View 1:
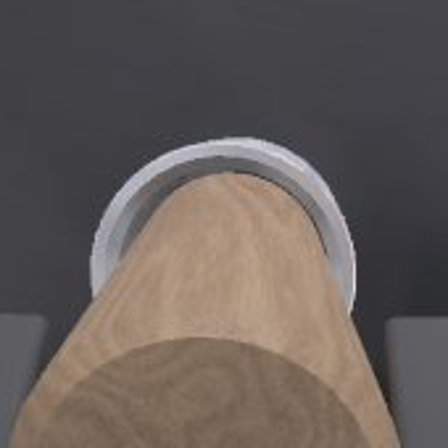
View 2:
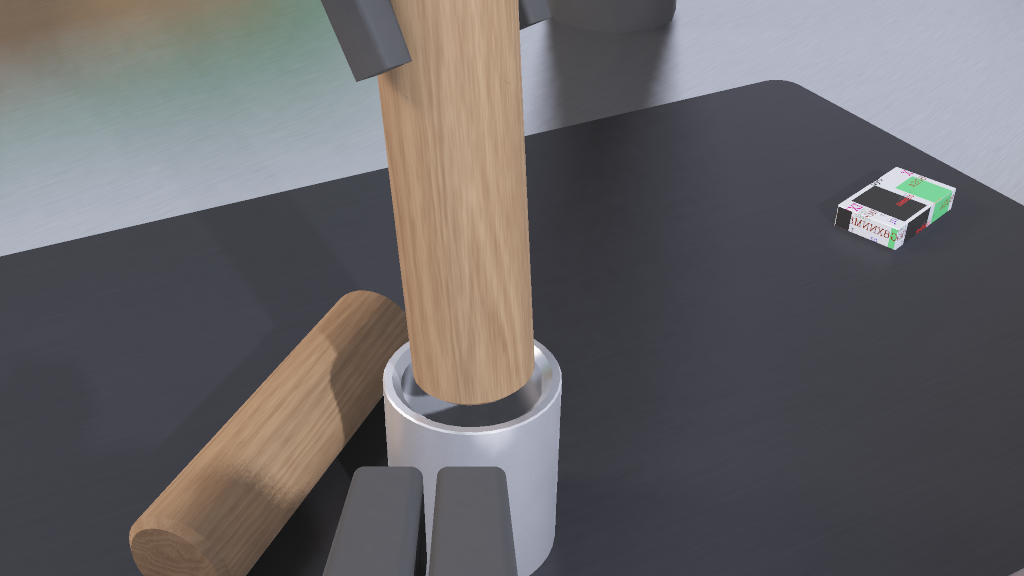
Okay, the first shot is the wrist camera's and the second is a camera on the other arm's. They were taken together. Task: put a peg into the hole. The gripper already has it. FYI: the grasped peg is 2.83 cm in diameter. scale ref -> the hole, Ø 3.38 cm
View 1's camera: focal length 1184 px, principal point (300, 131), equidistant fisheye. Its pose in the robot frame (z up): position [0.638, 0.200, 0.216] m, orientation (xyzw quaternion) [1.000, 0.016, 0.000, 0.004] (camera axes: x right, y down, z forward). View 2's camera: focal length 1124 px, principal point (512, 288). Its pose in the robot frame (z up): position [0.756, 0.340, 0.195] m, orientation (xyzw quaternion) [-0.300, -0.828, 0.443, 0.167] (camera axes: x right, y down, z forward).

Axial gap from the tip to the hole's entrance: 2.9 mm
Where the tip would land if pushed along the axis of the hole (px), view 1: (231, 260)
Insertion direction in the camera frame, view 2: [-0.01, 0.83, 0.55]
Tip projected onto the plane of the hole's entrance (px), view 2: (474, 382)

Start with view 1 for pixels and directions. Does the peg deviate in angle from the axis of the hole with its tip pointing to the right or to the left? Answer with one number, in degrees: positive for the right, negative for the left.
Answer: -2

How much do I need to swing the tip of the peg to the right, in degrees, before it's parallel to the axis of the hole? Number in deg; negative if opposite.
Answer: 2
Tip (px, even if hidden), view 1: (230, 262)

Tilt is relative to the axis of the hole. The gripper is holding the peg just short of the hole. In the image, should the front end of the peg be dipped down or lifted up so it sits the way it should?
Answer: down
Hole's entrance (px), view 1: (222, 275)
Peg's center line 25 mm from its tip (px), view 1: (227, 292)
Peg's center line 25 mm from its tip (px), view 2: (466, 281)
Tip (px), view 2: (474, 372)
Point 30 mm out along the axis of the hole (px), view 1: (207, 305)

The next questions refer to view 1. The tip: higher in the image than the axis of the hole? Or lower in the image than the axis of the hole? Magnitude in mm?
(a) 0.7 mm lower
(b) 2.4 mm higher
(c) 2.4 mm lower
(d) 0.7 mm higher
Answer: b

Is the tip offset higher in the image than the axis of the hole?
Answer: Yes

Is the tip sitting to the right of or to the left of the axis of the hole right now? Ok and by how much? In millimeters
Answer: 1.5 mm right

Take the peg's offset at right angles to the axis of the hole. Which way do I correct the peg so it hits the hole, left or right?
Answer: left
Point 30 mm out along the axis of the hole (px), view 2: (471, 267)
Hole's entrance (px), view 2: (472, 374)
